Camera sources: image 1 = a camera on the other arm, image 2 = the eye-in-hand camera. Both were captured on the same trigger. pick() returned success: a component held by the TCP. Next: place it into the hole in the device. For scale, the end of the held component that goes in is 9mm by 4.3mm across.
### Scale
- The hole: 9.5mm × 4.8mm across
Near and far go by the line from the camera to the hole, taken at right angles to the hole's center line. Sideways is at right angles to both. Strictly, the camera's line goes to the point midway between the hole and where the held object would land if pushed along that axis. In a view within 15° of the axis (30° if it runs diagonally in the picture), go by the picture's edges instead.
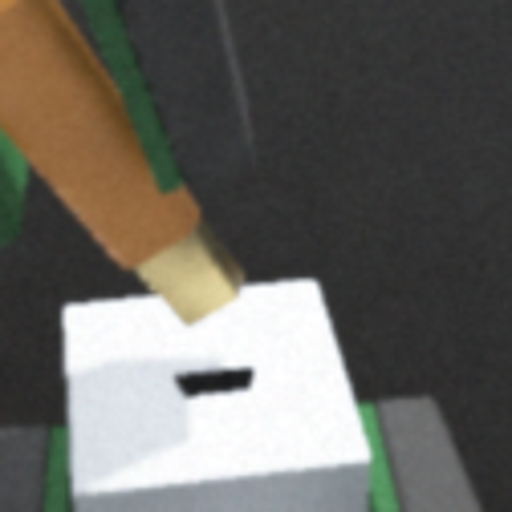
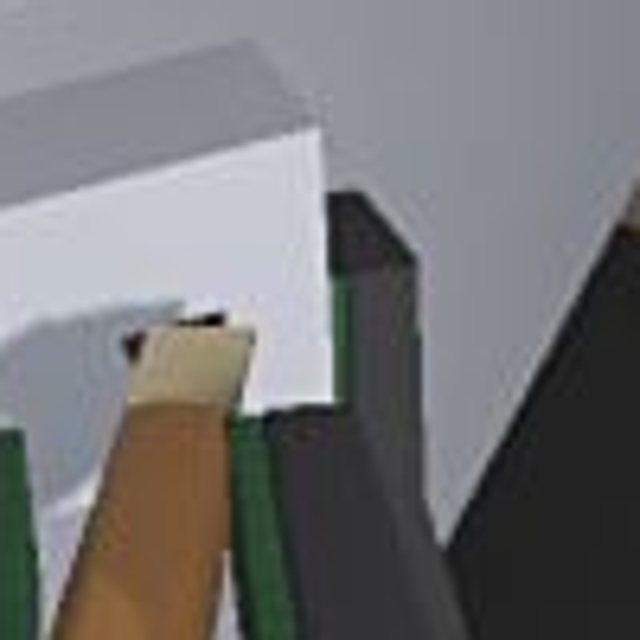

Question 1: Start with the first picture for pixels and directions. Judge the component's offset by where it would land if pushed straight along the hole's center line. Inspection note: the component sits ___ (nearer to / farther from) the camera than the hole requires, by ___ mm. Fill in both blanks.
Farther from, 4.8 mm

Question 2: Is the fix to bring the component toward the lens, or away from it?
Toward the lens, 4.8 mm.

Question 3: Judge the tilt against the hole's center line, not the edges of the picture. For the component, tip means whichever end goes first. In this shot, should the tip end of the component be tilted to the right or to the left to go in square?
It should be tilted to the left.

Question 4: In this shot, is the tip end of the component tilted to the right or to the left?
It's tilted to the right.

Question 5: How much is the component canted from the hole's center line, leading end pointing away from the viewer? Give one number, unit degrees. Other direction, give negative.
3

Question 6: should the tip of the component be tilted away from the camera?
no
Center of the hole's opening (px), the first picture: (216,382)
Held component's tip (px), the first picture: (211,304)
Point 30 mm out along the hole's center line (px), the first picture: (199,135)
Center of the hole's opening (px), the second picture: (176,345)
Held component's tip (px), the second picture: (203,346)
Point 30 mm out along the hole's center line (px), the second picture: (304,573)
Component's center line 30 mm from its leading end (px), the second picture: (137,616)
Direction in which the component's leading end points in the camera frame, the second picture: [0.17, -0.67, 0.72]
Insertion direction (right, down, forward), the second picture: [-0.31, -0.60, 0.74]
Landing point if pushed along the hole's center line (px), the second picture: (176,298)
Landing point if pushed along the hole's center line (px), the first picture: (215,355)
